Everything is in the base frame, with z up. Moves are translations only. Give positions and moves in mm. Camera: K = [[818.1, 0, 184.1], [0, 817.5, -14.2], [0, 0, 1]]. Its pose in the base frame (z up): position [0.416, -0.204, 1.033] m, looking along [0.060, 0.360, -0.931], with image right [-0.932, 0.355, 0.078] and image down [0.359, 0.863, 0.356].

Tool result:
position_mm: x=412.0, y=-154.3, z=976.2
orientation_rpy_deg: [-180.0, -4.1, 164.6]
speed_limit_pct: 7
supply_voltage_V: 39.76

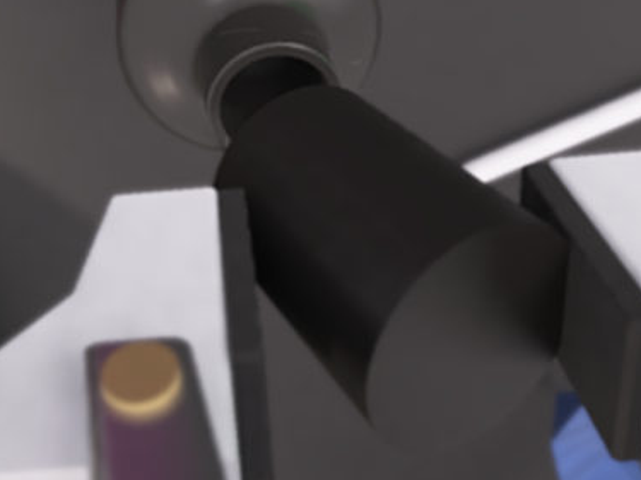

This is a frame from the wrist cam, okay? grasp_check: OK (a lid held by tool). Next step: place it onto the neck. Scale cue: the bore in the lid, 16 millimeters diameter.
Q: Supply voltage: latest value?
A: 39.76 V
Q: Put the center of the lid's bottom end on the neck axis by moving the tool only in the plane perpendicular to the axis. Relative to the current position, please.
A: x=-0.2, y=-1.0, z=0.0
